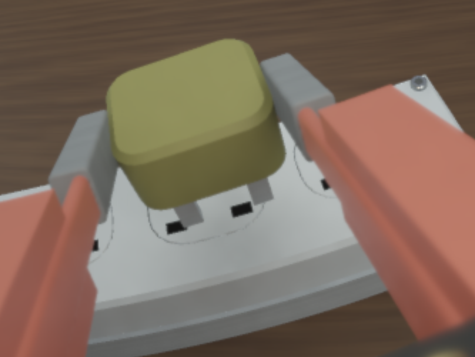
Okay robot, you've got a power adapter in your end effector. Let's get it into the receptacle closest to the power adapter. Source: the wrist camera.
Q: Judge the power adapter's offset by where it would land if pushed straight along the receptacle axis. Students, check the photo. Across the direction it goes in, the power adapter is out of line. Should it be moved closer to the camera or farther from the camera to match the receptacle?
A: Farther
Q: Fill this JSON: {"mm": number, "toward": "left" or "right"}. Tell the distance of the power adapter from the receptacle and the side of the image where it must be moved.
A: {"mm": 6.4, "toward": "left"}
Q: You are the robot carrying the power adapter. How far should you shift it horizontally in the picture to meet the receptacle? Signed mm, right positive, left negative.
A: -6.4 mm
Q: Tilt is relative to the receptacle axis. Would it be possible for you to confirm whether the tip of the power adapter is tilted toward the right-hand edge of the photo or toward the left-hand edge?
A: It is tilted toward the right-hand edge.
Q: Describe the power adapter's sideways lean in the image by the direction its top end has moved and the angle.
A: Left, 2.0°
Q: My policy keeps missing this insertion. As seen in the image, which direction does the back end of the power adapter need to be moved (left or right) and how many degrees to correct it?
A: Right, 2.0 degrees
